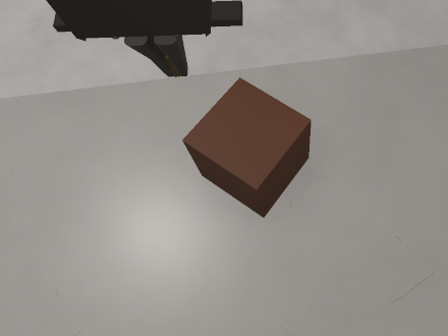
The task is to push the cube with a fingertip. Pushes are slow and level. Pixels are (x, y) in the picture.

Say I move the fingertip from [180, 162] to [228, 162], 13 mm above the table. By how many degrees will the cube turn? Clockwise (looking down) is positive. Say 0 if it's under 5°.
-11
